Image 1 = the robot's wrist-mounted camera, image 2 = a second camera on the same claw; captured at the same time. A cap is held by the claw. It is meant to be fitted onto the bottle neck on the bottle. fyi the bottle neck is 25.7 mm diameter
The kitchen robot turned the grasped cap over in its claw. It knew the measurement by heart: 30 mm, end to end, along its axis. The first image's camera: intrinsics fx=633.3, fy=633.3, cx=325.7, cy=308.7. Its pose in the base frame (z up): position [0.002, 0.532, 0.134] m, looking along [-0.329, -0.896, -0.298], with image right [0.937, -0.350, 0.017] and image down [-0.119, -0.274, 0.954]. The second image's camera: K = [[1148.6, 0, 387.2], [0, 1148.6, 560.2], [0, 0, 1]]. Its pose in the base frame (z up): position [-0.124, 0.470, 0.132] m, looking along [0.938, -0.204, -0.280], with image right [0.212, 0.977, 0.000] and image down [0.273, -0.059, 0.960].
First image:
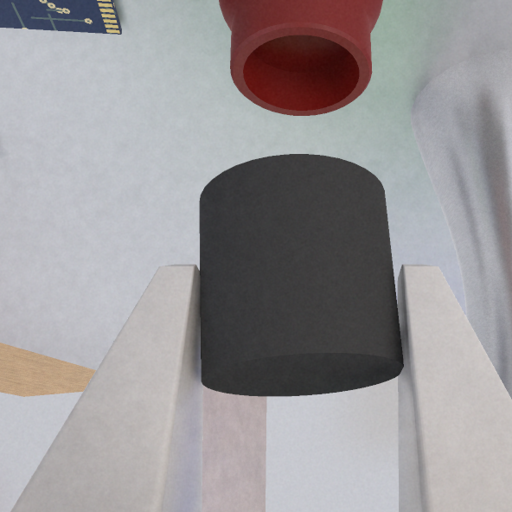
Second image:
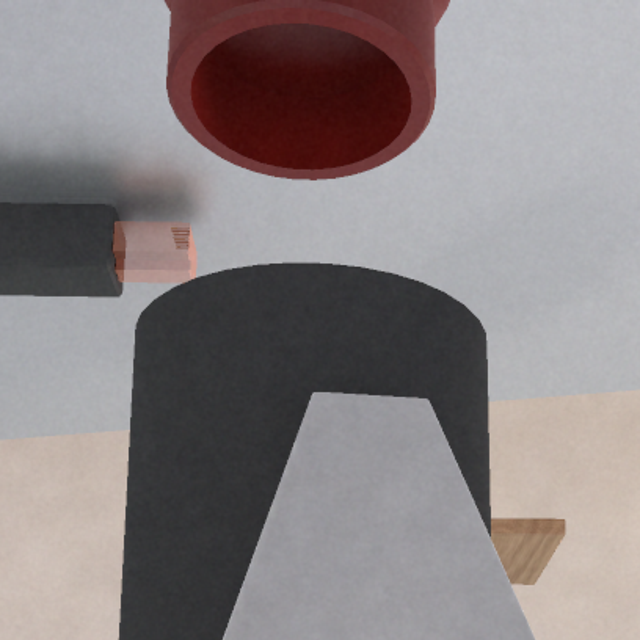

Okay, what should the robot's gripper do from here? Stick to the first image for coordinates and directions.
Swing the cap's back end 3° to the left, pivoting on its leading end. Move the cap 0.16 cm to the right and 0.13 cm further from the camera. Then push it straight on.
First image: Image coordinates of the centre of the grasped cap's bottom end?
(293, 202)
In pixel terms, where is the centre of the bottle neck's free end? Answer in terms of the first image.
(301, 76)
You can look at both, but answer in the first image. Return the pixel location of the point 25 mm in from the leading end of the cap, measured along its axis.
(301, 347)
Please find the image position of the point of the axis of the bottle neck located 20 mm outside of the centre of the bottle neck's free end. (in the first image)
(302, 174)
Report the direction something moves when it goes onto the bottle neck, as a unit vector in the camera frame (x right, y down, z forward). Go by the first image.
[-0.02, -0.95, 0.30]
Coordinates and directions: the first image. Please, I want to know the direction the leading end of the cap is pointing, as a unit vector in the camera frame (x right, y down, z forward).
[-0.07, -0.95, 0.30]
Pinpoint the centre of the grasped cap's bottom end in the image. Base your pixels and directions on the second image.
(312, 344)
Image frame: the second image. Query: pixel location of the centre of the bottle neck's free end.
(301, 103)
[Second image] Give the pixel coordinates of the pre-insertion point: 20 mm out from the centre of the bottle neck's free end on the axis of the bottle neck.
(297, 289)
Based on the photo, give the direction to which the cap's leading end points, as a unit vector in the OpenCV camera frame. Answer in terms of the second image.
[0.00, -0.97, 0.23]
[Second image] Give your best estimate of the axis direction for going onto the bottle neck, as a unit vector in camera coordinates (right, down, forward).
[0.00, -0.96, 0.28]
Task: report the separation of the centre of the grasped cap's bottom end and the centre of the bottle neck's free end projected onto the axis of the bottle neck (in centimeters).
2.61 cm
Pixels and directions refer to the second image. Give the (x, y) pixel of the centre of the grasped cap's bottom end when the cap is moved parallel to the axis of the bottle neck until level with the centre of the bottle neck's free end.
(317, 94)
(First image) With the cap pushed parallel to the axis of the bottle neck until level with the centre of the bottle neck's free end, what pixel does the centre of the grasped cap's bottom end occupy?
(292, 71)
